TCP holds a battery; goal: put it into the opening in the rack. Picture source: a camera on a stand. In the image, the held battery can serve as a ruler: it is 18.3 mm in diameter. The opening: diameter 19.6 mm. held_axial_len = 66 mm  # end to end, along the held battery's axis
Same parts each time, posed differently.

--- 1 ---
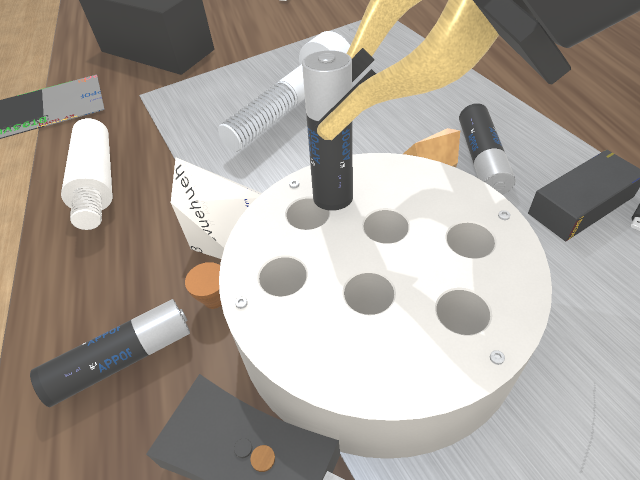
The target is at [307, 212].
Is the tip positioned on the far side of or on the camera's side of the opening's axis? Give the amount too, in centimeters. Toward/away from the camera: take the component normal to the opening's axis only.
far side, 0.6 cm
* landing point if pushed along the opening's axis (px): [333, 200]

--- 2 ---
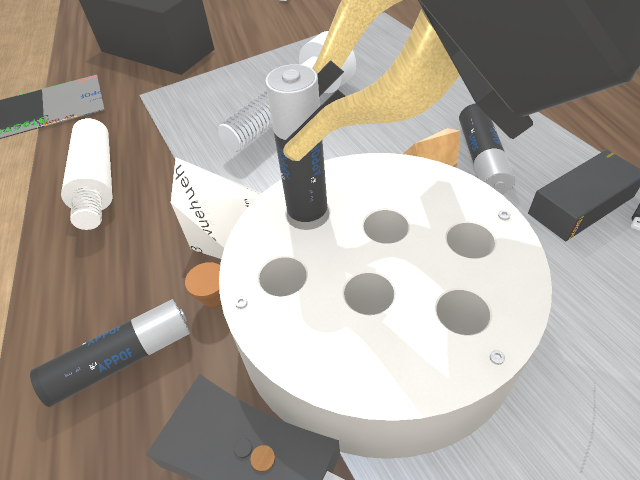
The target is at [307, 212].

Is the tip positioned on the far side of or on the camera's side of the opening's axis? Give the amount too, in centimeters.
0.0 cm
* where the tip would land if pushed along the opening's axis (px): [307, 212]

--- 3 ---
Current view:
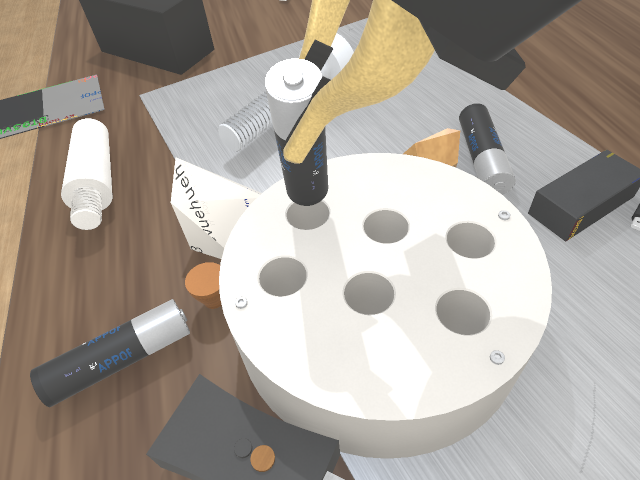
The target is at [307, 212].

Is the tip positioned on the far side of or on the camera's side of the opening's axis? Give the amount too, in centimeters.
far side, 0.1 cm
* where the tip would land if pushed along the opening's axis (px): [309, 210]

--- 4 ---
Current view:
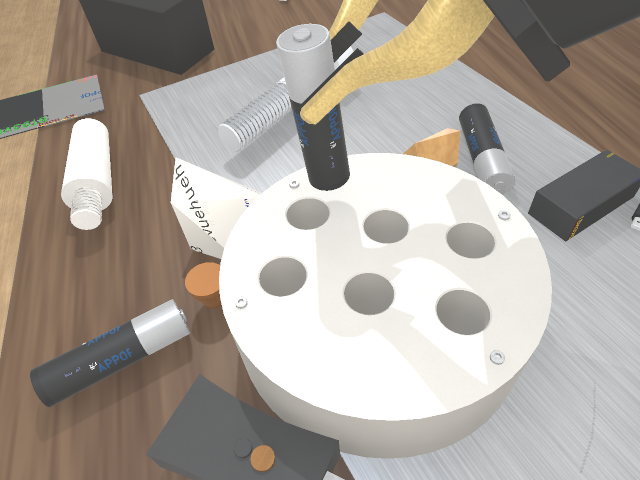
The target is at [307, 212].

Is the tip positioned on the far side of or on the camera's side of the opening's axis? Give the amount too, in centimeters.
far side, 0.7 cm
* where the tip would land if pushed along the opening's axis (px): [330, 199]

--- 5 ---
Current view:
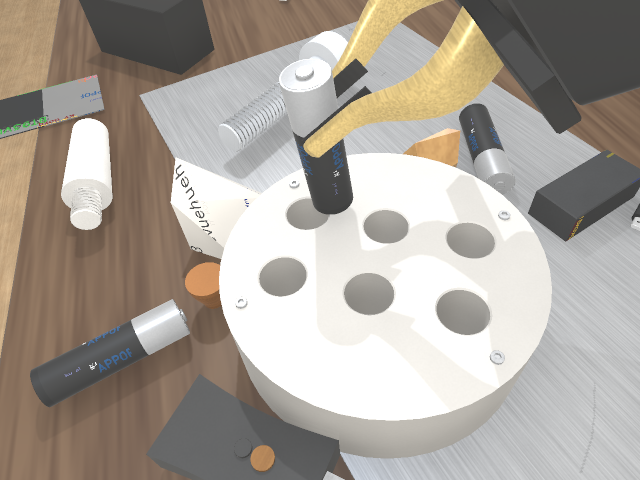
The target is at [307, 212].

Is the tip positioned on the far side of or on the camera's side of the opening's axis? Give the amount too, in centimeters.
0.0 cm
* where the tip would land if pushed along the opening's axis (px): [333, 209]

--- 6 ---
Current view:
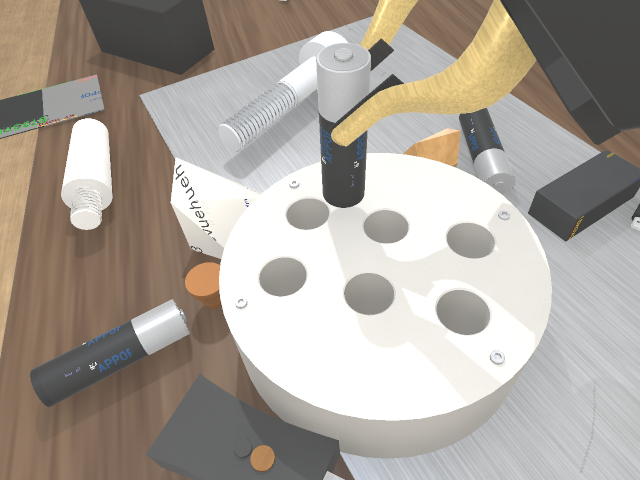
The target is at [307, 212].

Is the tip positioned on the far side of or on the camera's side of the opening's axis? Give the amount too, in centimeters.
0.0 cm
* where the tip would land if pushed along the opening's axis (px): [344, 209]

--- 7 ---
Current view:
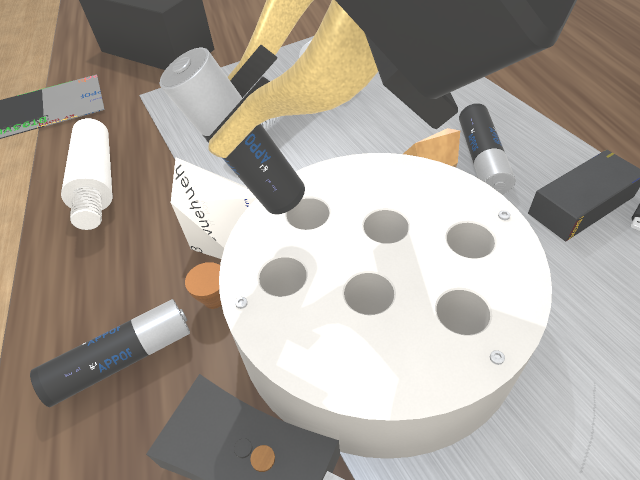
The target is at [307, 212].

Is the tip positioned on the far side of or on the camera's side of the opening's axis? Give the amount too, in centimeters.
camera's side, 1.1 cm
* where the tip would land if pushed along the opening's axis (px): [291, 233]

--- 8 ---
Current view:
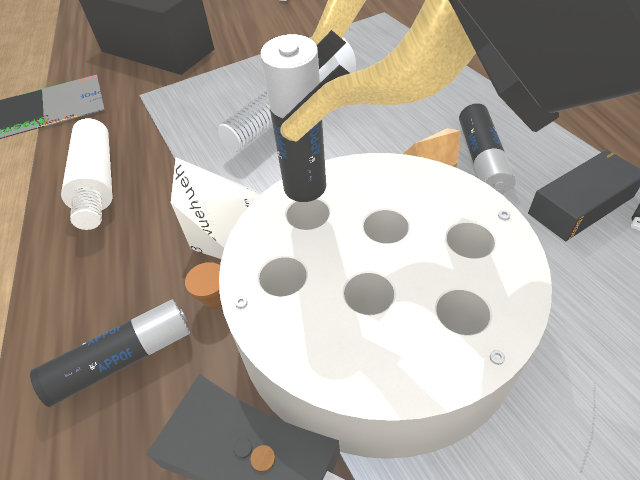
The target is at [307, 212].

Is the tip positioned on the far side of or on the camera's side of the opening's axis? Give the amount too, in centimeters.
0.0 cm
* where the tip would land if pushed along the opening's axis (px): [308, 213]
